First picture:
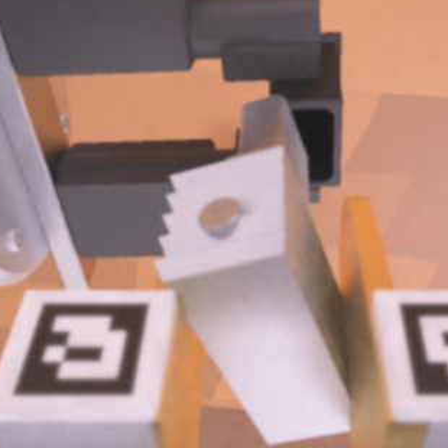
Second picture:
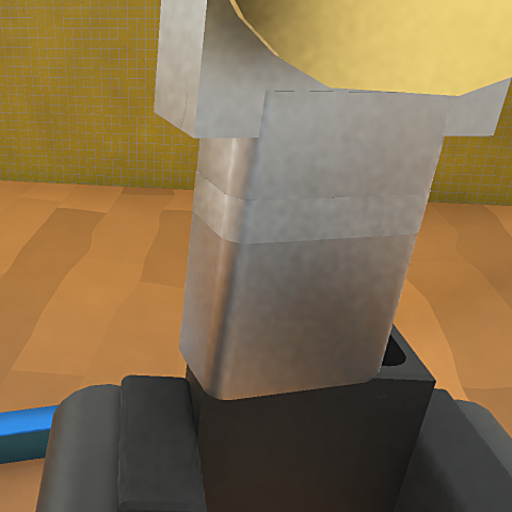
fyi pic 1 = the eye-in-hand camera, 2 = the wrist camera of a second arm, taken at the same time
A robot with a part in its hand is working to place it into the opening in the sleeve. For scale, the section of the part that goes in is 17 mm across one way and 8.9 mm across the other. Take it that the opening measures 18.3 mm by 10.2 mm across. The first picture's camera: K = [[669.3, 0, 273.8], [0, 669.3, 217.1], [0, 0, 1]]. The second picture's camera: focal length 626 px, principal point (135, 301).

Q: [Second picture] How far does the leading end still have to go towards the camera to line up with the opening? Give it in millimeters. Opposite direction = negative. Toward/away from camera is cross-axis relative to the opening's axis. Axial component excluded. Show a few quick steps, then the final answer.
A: The second picture: leading end at (276, 364), opening at (304, 335)
The first picture: leading end at (274, 132), opening at (308, 147)
Let g be the gap along the axis, d the offset away from the second picture's camera, and s the offset to the right in the second picture
s ≈ -2.0 mm
In the second picture it looks -3.1 mm out along the axis: 0.88 g + 0.47 d + 0.01 s = -3.1
In the first picture it looks -6.4 mm across the axis (right is positive): 0.94 d - 0.35 s = -6.4
Solving: g = 0.5 mm, d = -7.6 mm
Answer: -7.6
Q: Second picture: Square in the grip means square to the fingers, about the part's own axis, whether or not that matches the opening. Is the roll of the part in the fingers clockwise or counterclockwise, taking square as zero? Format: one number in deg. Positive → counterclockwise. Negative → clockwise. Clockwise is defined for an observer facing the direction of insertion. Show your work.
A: Across its leading end, its midline runs from (193, 373) to (353, 355)
Square in the fingers, that would run from (187, 358) to (365, 370)
So it's rolled about 18° counterclockwise
Answer: 18
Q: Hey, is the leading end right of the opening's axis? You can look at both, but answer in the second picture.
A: No
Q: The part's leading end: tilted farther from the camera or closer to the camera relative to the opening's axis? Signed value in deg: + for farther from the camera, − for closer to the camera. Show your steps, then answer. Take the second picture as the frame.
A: Leading end at (276, 364)
20 mm back along its center line: (318, 143)
If it were straight, that would be at (318, 143)
The difference has a component of 0.0 px closer to the camera
At about 2.79 px/mm, that's 0.0 / 2.79 = 0.0 mm
Its rear end leans asin(0.0 / 20) = 0° that way
Answer: 0
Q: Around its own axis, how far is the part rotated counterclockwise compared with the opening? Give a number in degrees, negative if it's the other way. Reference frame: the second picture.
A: 16
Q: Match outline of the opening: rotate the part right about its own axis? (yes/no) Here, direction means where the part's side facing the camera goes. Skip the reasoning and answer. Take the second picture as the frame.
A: No
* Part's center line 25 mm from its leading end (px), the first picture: (274, 218)
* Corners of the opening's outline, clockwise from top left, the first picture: (281, 109), (335, 107), (333, 182), (284, 184)
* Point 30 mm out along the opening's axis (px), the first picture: (315, 254)
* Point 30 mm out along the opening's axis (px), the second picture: (372, 7)
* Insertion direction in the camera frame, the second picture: [-0.06, 0.89, 0.46]
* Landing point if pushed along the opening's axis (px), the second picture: (275, 369)
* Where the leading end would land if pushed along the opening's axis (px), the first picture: (274, 130)
